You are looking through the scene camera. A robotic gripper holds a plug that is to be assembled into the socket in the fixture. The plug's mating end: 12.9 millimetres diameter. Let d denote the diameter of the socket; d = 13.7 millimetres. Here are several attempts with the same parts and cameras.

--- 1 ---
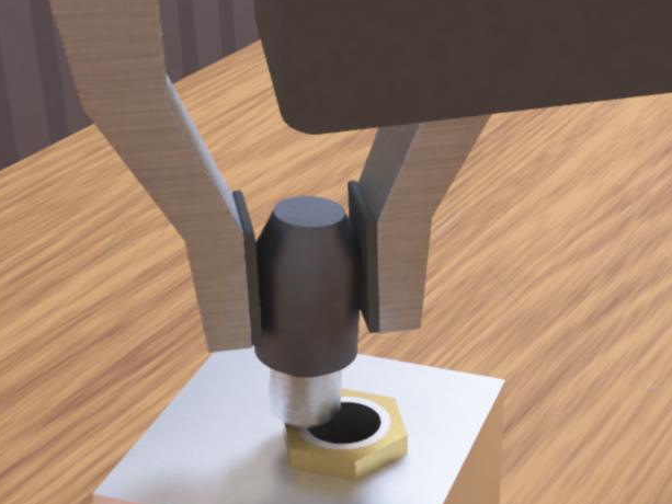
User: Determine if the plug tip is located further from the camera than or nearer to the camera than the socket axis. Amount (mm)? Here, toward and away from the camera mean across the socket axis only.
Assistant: Further, 2.6 mm

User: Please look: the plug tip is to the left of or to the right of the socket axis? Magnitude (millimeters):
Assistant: Left, 7.1 mm

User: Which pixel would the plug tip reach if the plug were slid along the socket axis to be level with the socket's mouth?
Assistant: (304, 416)

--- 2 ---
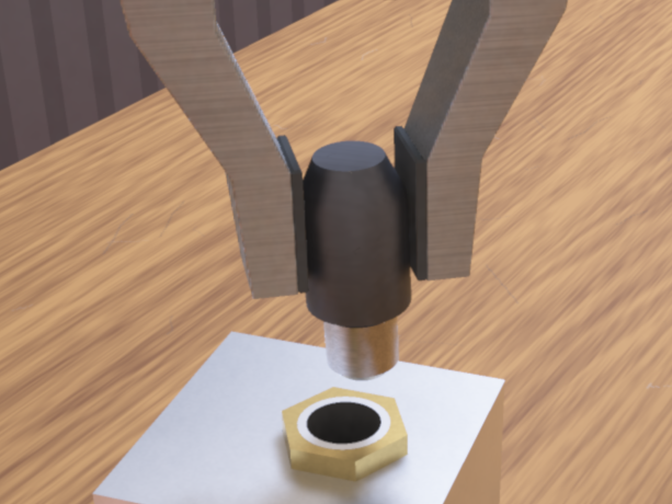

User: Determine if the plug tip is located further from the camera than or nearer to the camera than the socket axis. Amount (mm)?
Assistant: Further, 1.2 mm

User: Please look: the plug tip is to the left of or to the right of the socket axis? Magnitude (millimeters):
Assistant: Right, 3.8 mm

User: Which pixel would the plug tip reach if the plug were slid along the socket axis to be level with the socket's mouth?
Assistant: (364, 418)

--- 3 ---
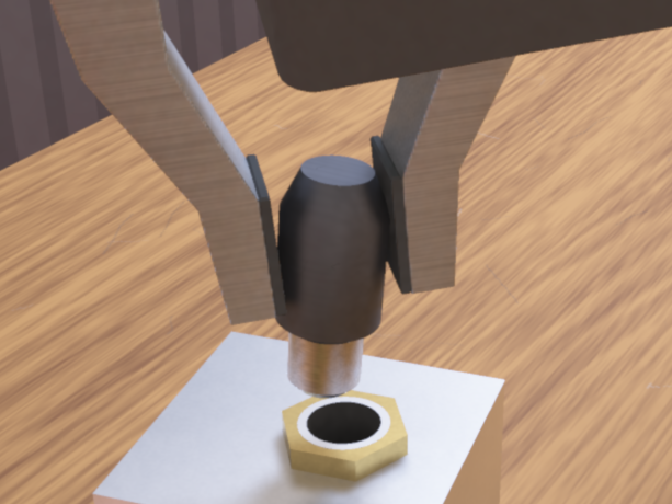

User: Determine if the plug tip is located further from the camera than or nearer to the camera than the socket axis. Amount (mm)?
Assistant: Nearer, 2.6 mm

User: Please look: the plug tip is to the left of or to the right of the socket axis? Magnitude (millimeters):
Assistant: Left, 3.4 mm

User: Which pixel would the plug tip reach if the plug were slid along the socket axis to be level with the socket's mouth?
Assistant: (325, 431)
